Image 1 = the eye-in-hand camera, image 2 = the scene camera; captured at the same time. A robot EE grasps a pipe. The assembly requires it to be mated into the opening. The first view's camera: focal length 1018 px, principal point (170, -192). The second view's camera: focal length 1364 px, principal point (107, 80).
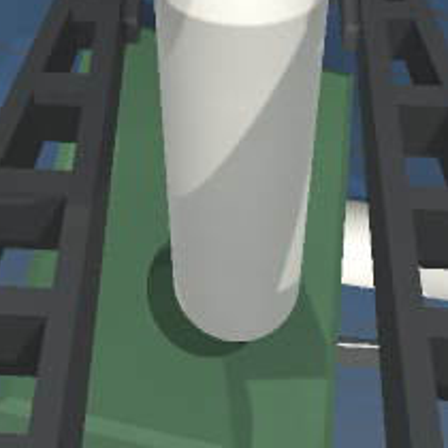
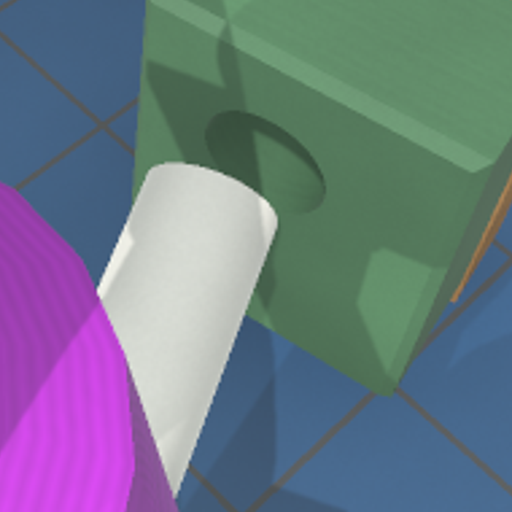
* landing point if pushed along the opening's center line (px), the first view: (223, 293)
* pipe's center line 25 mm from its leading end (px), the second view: (151, 350)

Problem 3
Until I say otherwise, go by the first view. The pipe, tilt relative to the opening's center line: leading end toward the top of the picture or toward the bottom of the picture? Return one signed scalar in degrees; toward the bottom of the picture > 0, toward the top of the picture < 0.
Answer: 10

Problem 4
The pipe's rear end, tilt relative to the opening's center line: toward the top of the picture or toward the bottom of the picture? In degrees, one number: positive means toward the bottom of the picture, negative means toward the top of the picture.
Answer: -10

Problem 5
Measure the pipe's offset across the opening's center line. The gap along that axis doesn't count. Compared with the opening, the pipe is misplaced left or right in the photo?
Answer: Right

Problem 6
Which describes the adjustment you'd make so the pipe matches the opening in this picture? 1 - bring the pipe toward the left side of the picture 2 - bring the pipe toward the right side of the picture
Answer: 1
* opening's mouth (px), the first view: (207, 289)
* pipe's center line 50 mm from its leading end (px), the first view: (238, 103)
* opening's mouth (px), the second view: (264, 163)
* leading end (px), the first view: (236, 276)

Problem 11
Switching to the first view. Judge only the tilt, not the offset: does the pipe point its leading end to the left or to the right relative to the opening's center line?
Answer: right

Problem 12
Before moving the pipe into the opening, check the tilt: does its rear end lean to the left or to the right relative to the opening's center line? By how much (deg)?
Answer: left, 11°
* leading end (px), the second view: (211, 201)
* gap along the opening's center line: 10.6 mm
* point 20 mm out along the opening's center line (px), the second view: (194, 255)
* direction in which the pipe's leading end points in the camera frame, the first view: [0.03, 0.76, 0.64]
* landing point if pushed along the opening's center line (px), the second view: (247, 154)
